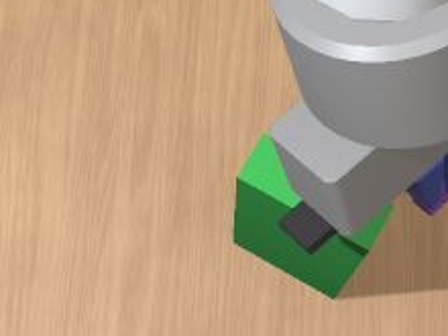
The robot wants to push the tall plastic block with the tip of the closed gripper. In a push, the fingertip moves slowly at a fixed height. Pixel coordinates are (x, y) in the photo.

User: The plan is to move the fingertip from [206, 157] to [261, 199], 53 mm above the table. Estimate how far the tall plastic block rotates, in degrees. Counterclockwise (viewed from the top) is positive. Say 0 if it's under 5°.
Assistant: 0
